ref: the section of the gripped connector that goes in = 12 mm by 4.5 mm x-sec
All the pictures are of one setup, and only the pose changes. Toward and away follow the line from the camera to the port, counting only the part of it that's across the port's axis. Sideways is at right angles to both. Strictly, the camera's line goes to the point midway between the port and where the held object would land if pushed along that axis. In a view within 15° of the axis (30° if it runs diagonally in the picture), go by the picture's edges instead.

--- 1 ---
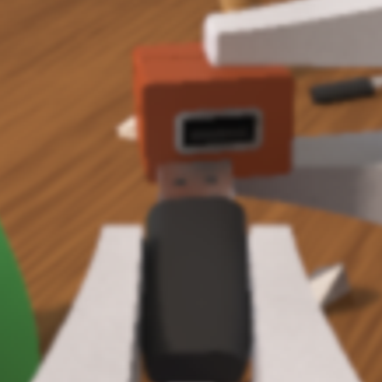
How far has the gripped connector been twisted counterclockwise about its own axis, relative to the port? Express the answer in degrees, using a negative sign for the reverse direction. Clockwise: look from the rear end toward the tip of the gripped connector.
5
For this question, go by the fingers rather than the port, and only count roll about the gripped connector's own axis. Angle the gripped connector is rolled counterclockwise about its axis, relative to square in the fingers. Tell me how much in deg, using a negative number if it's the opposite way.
5
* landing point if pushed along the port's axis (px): (194, 167)
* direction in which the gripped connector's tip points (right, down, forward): [0.04, -0.65, 0.76]
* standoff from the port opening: 2 mm

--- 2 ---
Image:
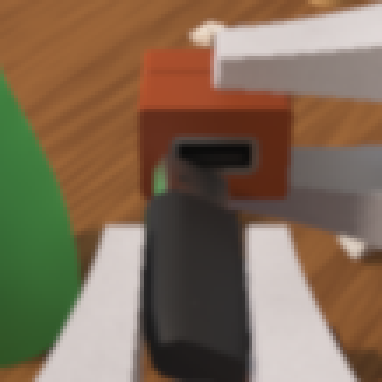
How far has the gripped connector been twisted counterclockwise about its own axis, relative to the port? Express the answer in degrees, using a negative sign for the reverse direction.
-28
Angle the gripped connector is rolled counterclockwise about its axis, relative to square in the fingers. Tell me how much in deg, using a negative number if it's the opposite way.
-28
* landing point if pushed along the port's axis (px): (190, 170)
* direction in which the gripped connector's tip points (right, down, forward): [0.01, -0.62, 0.78]
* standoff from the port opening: 1 mm

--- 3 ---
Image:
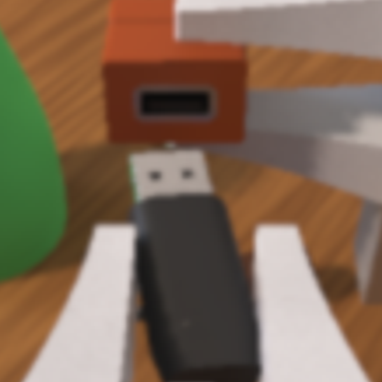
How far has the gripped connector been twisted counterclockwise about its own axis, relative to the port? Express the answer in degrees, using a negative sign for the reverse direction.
-4
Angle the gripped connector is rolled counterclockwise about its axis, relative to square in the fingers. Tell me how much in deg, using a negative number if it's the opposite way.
-5
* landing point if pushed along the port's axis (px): (167, 106)
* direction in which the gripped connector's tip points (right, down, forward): [-0.14, -0.73, 0.67]
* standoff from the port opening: 16 mm

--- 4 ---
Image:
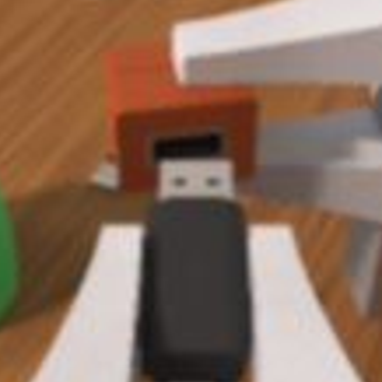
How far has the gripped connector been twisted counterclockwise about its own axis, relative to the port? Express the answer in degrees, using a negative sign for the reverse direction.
0
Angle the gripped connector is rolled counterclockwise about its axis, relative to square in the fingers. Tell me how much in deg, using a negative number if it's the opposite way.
0
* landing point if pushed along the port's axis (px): (185, 134)
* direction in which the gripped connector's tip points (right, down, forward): [0.04, -0.65, 0.76]
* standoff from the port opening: 11 mm

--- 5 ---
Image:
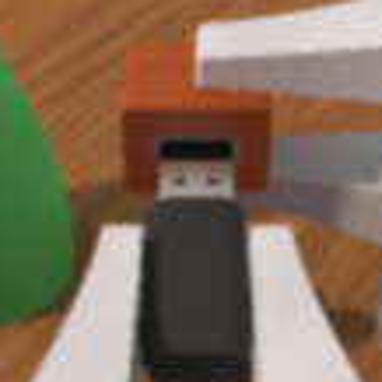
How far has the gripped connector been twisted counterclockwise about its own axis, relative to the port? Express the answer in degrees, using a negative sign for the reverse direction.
0
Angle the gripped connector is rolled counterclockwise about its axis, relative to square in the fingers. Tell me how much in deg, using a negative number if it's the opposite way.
0
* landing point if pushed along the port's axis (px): (196, 152)
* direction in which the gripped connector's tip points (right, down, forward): [0.04, -0.65, 0.76]
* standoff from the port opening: 5 mm

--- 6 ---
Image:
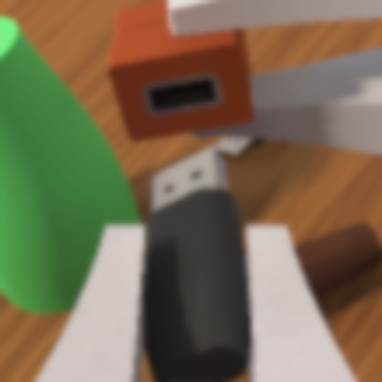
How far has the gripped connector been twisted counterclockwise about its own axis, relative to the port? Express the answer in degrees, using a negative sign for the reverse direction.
20
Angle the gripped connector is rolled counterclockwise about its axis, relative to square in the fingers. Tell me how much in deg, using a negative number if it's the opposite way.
32
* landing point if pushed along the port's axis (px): (189, 84)
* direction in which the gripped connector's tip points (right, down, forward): [-0.01, -0.67, 0.75]
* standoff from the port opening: 27 mm

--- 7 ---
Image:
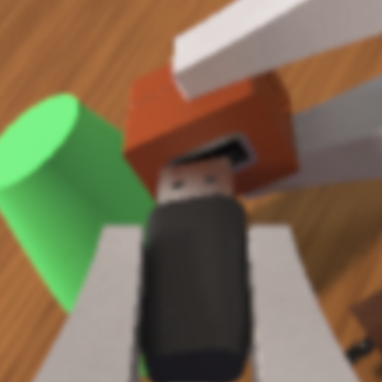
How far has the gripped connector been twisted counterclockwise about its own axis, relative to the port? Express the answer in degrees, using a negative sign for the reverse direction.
-17
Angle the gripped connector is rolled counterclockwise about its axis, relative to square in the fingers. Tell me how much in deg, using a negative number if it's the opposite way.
12
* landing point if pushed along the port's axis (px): (197, 166)
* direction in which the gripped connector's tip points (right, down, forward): [0.04, -0.64, 0.77]
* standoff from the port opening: 2 mm

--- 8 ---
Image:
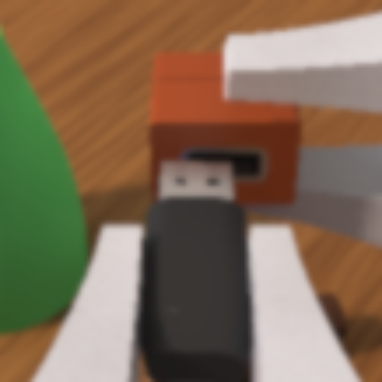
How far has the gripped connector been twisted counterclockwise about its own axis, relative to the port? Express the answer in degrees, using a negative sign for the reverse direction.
-2
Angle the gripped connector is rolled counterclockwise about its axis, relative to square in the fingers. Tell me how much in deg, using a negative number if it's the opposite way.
-2
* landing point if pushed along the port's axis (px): (196, 158)
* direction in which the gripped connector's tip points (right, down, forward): [0.04, -0.65, 0.76]
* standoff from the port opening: 4 mm
